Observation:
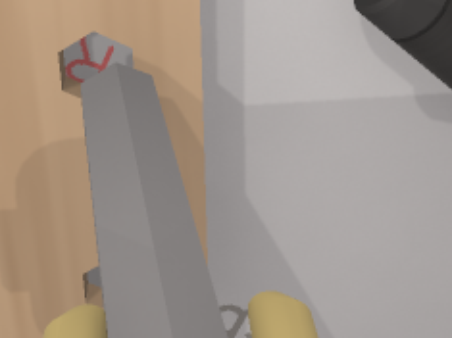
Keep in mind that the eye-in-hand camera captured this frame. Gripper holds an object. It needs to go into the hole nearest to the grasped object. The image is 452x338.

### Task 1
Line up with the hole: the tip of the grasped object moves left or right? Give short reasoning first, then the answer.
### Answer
Leading end at (117, 96), hole at (96, 69)
Gap along the axis ≈ 5.9 mm
Pushed straight in, it lands at (119, 78)
Its miss has a component of 23.2 px right
Scale that way ≈ 6.03 px/mm
Offset = 23.2 / 6.03 = 3.8 mm
Answer: Left

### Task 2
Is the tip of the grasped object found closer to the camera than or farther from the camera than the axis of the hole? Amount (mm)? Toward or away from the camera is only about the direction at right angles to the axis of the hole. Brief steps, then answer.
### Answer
Leading end at (117, 96), hole at (96, 69)
Gap along the axis ≈ 5.9 mm
Pushed straight in, it lands at (119, 78)
Its miss has a component of 6.0 px farther from the camera
Scale that way ≈ 5.36 px/mm
Offset = 6.0 / 5.36 = 1.1 mm
Answer: Farther, 1.1 mm

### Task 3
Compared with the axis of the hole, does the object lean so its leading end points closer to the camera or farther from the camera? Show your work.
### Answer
Leading end at (117, 96)
30 mm back along its center line: (147, 250)
If it were straight, that would be at (104, 231)
The difference has a component of 19.0 px farther from the camera
At about 7.12 px/mm, that's 19.0 / 7.12 = 2.7 mm
Its tail end leans asin(2.7 / 30) = 5° that way, so its leading end points closer to the camera
Answer: Closer

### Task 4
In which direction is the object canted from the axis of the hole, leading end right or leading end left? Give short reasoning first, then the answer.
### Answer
Leading end at (117, 96)
30 mm back along its center line: (147, 250)
If it were straight, that would be at (104, 231)
The difference has a component of 46.0 px right
At about 8.72 px/mm, that's 46.0 / 8.72 = 5.3 mm
Its tail end leans asin(5.3 / 30) = 10° that way, so its leading end points left
Answer: Left
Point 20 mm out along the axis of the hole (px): (85, 138)
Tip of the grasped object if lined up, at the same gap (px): (93, 87)
